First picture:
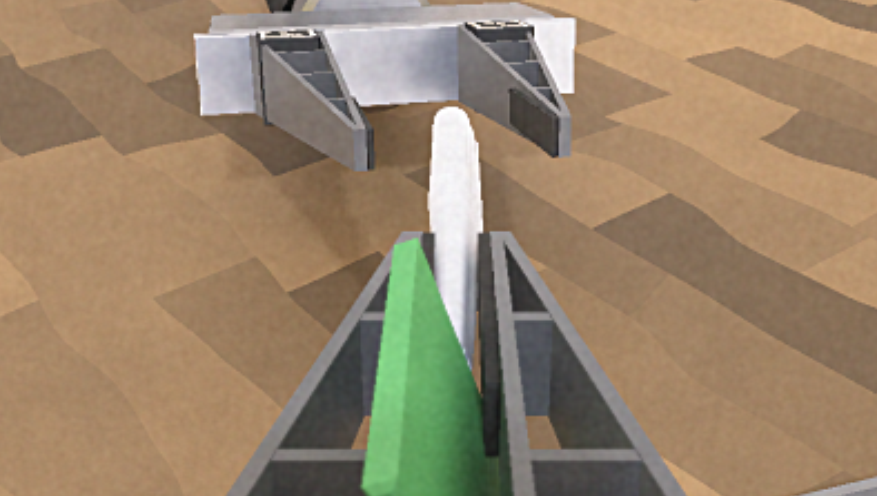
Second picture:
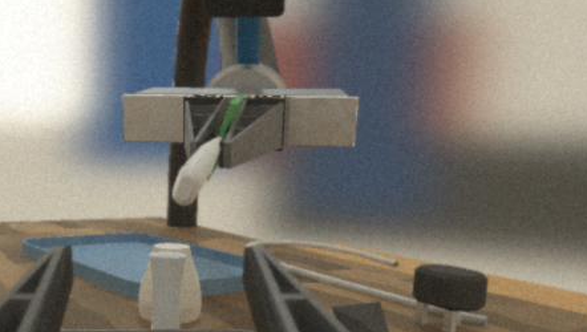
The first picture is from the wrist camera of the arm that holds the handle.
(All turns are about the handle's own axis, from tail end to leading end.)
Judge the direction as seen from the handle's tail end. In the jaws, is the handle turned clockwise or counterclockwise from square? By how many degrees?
Counterclockwise, 19.3°
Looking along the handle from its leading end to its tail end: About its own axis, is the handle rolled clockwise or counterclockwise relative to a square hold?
Clockwise
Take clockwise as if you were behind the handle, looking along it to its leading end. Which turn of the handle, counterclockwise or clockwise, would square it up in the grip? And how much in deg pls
Clockwise, 19.3°
